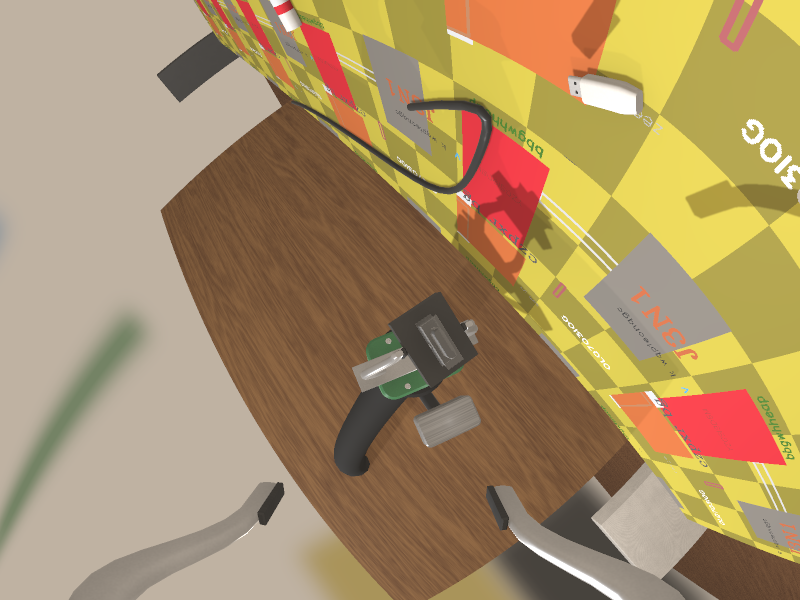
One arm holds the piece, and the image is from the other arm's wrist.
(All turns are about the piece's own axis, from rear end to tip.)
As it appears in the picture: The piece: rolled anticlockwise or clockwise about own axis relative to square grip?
Anticlockwise
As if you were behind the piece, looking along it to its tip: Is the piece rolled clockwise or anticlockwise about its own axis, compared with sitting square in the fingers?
Clockwise
